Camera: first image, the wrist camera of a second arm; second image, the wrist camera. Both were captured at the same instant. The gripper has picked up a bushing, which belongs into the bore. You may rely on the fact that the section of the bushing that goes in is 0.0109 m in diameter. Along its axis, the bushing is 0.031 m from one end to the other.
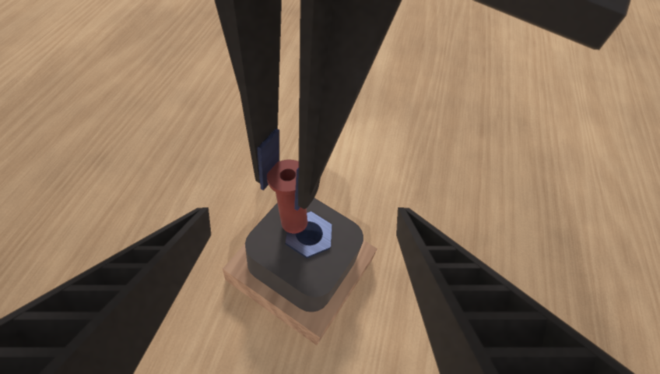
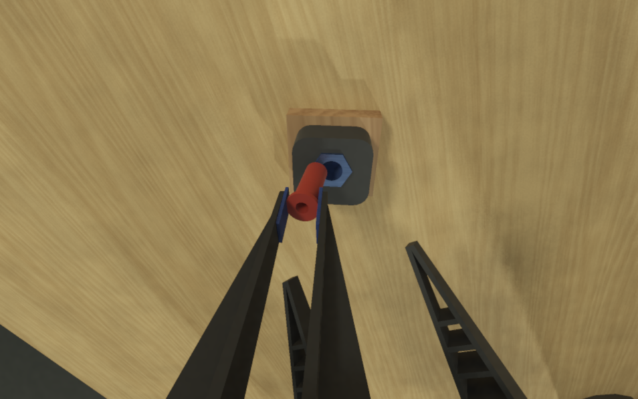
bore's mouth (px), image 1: [309, 233]
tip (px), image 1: [294, 221]
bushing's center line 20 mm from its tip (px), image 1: [290, 192]
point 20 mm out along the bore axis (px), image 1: [313, 207]
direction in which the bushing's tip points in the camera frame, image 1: [0.01, 0.61, 0.79]
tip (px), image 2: [316, 171]
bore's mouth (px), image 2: [331, 171]
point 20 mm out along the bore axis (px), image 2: [330, 192]
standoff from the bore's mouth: 2 mm
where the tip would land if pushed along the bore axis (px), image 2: [316, 170]
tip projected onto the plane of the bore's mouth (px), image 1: [294, 223]
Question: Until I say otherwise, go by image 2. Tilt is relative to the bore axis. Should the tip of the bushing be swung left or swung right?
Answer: It should be swung left.
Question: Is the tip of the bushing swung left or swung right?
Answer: It's swung right.
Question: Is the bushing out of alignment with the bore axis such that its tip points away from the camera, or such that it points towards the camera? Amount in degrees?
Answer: 2° towards
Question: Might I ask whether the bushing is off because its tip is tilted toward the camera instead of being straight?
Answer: Yes
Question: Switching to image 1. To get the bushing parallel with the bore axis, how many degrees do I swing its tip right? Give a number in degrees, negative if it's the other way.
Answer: -7
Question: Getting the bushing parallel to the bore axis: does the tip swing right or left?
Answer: left
